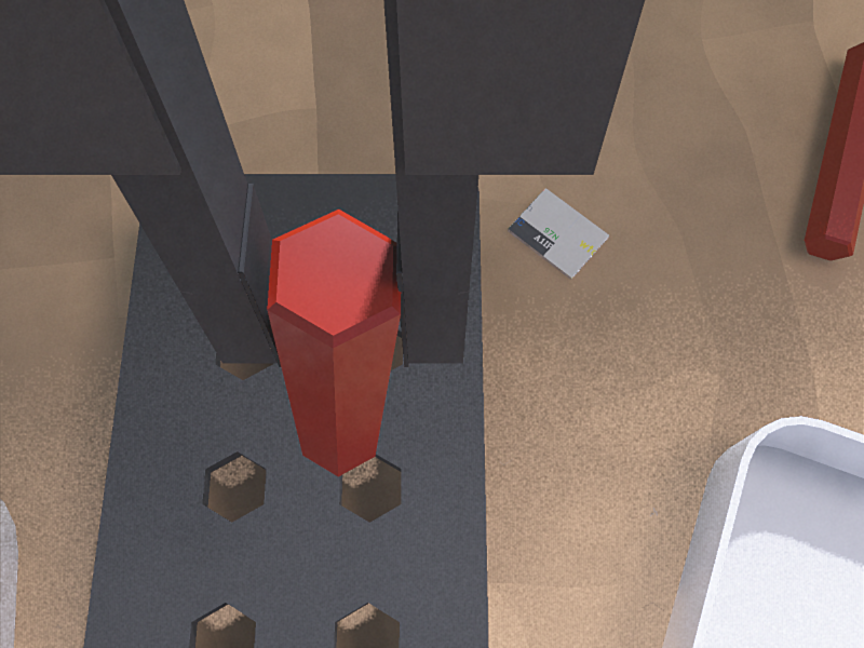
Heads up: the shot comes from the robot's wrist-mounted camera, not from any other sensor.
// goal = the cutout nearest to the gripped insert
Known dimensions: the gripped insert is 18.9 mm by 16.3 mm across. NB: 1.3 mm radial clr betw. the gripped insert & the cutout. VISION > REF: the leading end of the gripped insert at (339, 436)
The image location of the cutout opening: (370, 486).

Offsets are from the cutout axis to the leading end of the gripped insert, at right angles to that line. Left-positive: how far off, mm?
2 mm

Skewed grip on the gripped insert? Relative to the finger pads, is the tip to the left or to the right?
left

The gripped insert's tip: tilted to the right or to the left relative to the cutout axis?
left
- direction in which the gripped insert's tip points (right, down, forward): [-0.10, 0.34, 0.94]

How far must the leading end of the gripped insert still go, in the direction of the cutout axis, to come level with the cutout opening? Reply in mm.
Hard to tell when looking along the axis: probably 50 to 78 mm. A side view would settle it.
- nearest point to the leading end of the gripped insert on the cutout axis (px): (349, 435)
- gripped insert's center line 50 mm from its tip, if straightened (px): (310, 374)
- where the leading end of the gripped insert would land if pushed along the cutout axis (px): (363, 487)
